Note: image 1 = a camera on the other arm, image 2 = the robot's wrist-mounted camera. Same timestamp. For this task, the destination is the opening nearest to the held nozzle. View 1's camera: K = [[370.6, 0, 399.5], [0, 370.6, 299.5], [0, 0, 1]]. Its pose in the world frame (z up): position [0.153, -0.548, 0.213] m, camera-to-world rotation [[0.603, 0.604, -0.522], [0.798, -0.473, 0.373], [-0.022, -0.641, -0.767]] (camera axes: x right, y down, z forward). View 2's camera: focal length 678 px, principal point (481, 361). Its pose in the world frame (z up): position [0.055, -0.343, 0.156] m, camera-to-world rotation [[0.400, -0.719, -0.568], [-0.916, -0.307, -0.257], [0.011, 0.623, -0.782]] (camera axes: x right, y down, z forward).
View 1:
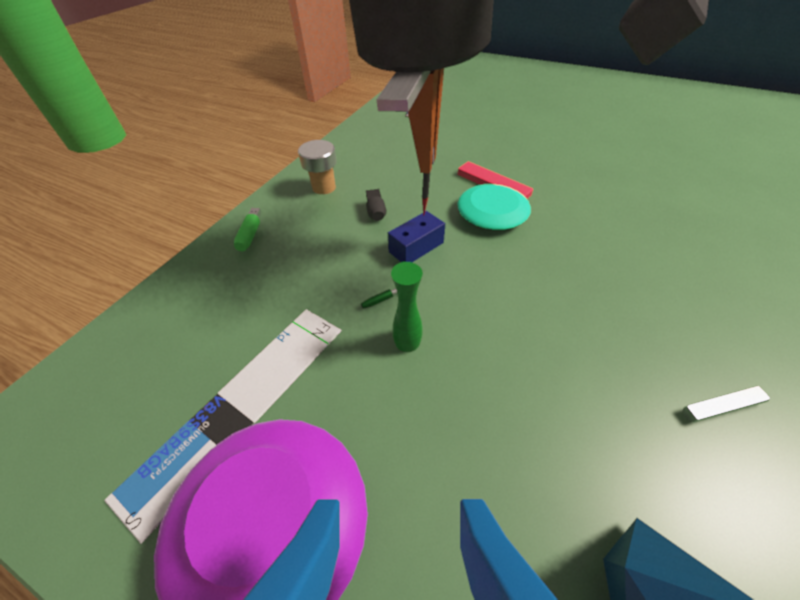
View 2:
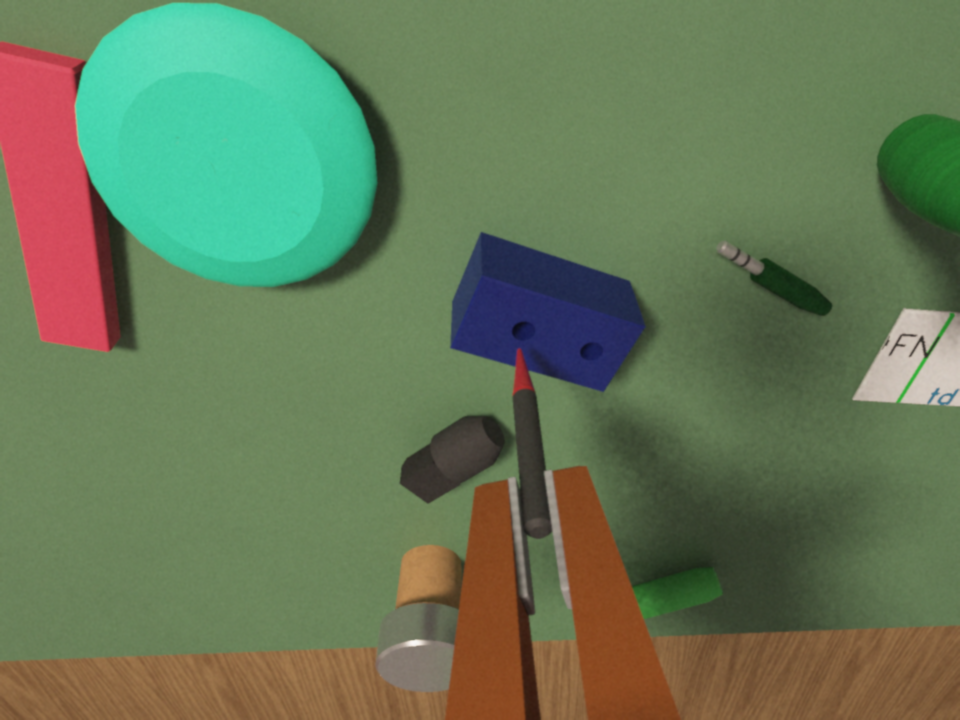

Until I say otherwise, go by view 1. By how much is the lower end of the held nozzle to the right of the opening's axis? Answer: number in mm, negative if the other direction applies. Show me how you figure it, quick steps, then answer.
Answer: Tip at (423, 215), opening at (422, 223)
Gap along the axis ≈ 7.5 mm
Pushed straight in, it lands at (423, 222)
Its miss has a component of 0.6 px to the right
Scale that way ≈ 1.24 px/mm
Offset = 0.6 / 1.24 = 0.5 mm
Answer: 0.5
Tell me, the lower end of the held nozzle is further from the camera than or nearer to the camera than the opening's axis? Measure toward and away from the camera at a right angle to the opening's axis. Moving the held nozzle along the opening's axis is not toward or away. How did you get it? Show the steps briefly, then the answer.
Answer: View 1: tip at (423, 215), opening at (422, 223)
View 2: tip at (519, 350), opening at (523, 331)
Let g be the gap along the axis, d the offset away from view 1's camera, and s the offset to the right in view 1
s ≈ 0.5 mm
In view 1 it looks 6.7 mm out along the axis: 0.78 g + 0.62 d = 6.7
In view 2 it looks -1.4 mm across the axis (right is positive): -0.95 d - 0.32 s = -1.4
Solving: g = 7.6 mm, d = 1.3 mm
Answer: Further
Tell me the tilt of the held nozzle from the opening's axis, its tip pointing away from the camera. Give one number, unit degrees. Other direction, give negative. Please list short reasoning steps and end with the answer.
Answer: If it were straight, the held nozzle would be seen about 53° from end-on
It's seen about 52° from end-on
Its rear end leans 53 - 52 = 1° nearer to the camera, so its tip points further from the camera
Answer: 1
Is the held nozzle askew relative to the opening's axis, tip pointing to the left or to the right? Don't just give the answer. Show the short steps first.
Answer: Tip at (423, 215)
30 mm back along its center line: (426, 182)
If it were straight, that would be at (424, 182)
The difference has a component of 1.2 px to the right
At about 1.37 px/mm, that's 1.2 / 1.37 = 0.9 mm
Its rear end leans asin(0.9 / 30) = 2° that way, so its tip points to the left
Answer: Left
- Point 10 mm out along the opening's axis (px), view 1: (423, 213)
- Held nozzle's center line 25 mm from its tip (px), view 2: (527, 420)
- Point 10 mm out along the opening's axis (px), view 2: (526, 356)
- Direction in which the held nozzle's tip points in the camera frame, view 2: [-0.02, -0.59, 0.80]
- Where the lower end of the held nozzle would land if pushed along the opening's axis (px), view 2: (517, 331)
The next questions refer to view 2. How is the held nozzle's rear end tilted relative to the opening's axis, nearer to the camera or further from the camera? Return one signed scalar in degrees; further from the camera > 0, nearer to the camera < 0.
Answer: -2
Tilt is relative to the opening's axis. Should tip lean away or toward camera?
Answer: toward
